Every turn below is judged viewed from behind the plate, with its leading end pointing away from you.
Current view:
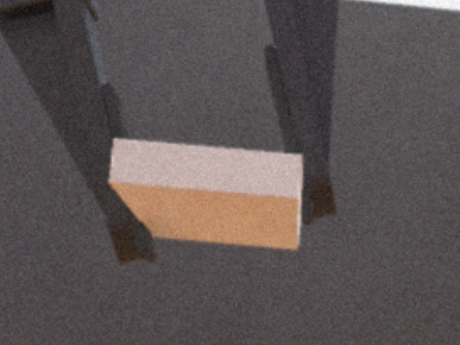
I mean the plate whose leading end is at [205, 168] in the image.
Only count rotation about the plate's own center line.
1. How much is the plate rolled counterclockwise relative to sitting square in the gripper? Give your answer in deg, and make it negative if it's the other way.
18.4
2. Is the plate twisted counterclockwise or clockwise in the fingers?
Counterclockwise
